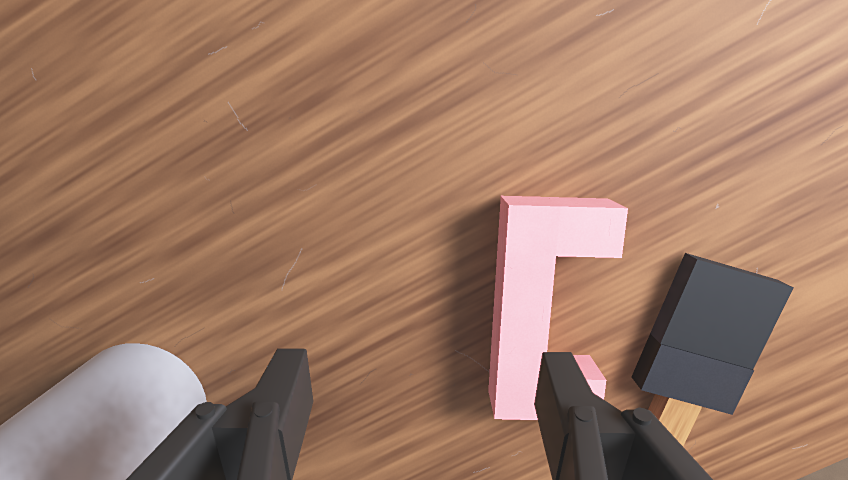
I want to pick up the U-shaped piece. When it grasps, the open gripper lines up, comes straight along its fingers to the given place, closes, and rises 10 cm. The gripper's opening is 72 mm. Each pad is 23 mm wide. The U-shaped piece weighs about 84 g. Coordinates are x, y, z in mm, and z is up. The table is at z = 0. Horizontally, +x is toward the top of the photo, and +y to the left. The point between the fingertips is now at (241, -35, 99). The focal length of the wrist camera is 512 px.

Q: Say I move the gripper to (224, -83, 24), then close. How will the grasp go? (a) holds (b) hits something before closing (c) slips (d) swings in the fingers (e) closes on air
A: a

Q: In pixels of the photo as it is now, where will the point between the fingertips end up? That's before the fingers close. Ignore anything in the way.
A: (527, 329)

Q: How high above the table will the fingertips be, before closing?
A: 24 mm

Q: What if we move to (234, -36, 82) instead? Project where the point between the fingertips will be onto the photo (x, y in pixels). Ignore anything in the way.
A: (427, 369)

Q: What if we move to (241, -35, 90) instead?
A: (424, 364)
